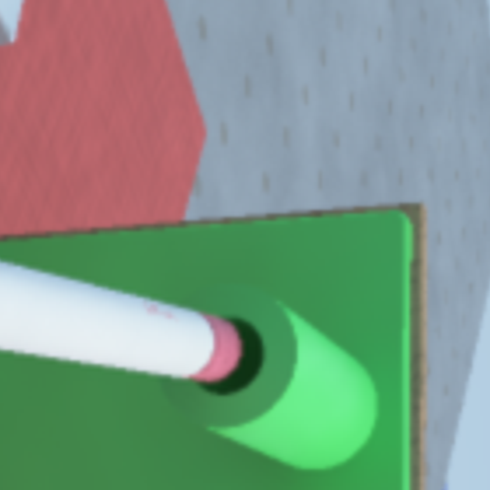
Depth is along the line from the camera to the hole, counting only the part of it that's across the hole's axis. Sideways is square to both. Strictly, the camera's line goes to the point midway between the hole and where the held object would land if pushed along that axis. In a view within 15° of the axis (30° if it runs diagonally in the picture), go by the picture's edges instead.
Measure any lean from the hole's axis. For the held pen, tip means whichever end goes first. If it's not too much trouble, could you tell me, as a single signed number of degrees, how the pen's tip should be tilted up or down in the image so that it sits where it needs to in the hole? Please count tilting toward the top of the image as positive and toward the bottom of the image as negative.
-6°
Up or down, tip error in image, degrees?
Up 6°
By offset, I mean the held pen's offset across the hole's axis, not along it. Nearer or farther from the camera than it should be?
farther
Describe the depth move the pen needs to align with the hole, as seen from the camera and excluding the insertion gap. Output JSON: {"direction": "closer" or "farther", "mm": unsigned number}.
{"direction": "closer", "mm": 2}
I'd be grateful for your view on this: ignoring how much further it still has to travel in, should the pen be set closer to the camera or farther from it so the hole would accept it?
closer
